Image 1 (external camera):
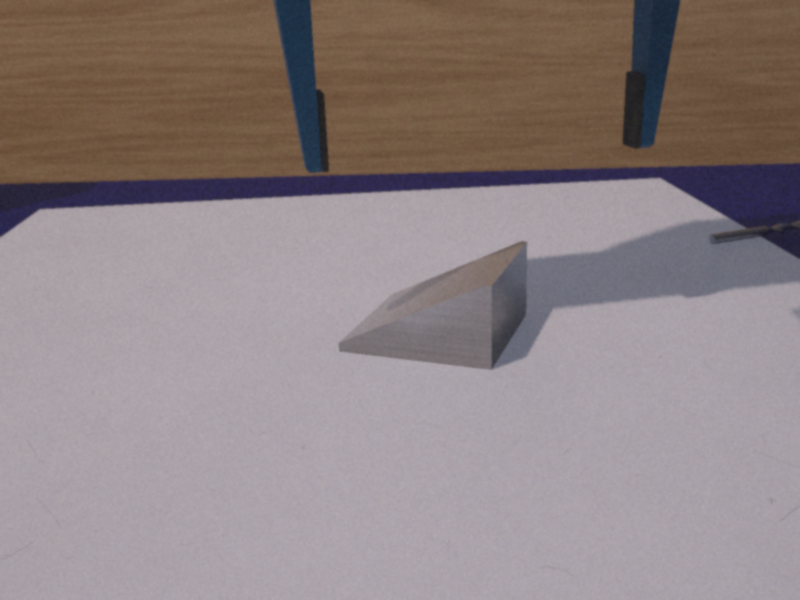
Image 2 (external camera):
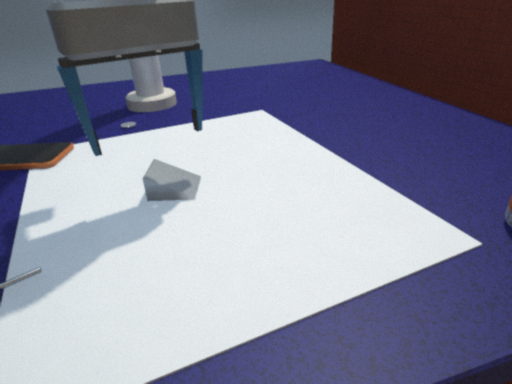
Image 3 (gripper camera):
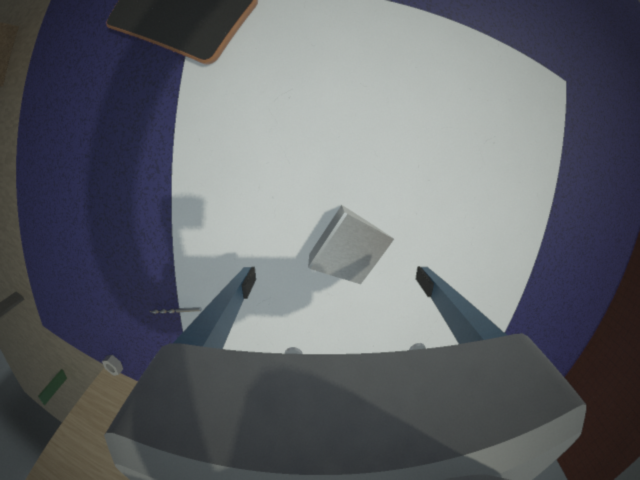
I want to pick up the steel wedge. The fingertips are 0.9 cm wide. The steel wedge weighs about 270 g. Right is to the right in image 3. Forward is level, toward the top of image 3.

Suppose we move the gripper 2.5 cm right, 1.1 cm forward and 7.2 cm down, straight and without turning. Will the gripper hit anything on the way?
Yes.

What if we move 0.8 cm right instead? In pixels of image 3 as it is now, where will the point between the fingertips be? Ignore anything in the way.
[350, 274]

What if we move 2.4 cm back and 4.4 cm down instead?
[333, 277]

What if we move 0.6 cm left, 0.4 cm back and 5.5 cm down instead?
[324, 247]

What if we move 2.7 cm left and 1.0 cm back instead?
[291, 289]
